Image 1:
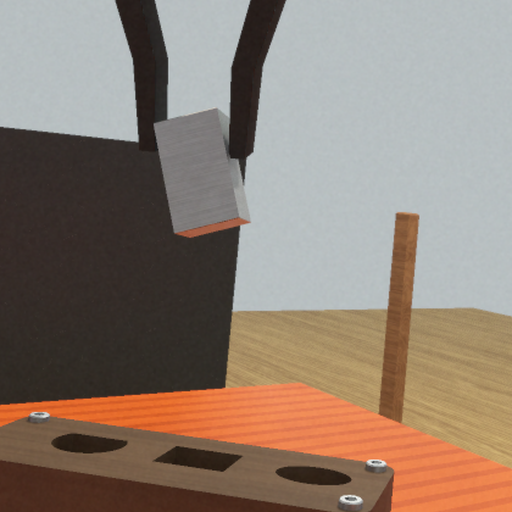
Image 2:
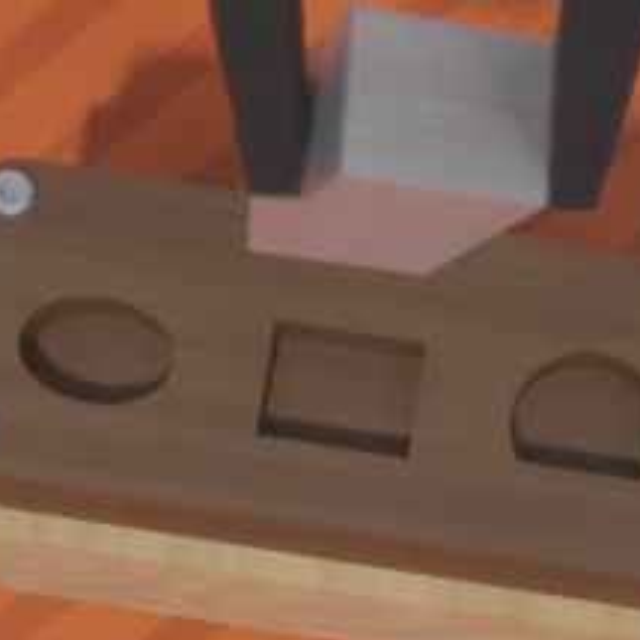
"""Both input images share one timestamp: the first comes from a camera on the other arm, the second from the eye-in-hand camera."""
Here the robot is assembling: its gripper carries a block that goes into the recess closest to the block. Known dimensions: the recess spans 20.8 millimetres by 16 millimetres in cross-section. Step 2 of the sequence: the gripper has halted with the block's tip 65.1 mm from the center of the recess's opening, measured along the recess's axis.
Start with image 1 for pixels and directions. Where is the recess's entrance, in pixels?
(198, 458)
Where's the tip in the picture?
(213, 228)
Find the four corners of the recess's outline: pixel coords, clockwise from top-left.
(152, 461), (176, 445), (243, 455), (223, 471)
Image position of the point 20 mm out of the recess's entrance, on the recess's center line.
(205, 387)
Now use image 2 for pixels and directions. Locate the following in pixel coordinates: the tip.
(341, 193)
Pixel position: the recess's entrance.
(341, 388)
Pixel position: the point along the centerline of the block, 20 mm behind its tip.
(404, 142)
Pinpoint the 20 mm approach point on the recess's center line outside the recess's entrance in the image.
(337, 344)
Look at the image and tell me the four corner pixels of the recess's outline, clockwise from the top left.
(275, 319), (427, 343), (408, 458), (256, 434)
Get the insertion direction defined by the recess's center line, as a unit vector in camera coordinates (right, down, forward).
[0.00, 0.06, 1.00]
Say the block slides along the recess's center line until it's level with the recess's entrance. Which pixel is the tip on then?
(353, 376)
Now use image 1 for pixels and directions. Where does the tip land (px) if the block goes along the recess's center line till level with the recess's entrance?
(191, 459)
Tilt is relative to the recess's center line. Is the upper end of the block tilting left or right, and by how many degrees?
Left, 16 degrees
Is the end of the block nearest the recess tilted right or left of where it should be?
right
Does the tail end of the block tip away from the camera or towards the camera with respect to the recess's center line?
away
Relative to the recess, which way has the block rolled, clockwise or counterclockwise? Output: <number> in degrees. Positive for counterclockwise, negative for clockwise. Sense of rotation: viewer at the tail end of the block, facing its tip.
7
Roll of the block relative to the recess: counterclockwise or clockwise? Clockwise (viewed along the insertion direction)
counterclockwise
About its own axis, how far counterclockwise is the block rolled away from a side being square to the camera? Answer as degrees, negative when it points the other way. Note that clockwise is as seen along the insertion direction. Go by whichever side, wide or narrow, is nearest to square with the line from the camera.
-14
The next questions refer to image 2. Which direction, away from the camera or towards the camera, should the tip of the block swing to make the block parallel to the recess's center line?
towards
